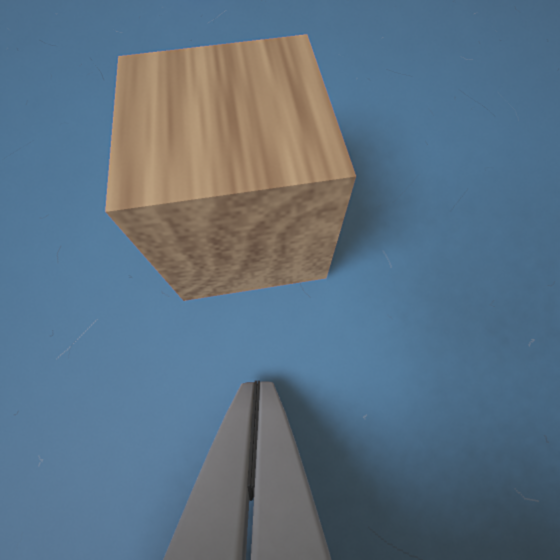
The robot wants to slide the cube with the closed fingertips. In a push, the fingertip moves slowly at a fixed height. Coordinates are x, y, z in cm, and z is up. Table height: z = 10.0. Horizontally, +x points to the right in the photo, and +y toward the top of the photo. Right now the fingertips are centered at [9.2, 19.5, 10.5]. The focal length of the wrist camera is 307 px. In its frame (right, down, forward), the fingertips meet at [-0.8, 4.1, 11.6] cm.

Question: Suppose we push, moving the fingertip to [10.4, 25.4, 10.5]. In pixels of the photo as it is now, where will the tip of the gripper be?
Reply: [286, 250]

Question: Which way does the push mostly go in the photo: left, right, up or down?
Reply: up

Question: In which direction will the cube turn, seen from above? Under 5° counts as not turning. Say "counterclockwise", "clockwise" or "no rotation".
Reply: counterclockwise

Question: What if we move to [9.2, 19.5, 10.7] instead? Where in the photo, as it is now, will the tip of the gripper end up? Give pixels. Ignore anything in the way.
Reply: [257, 387]
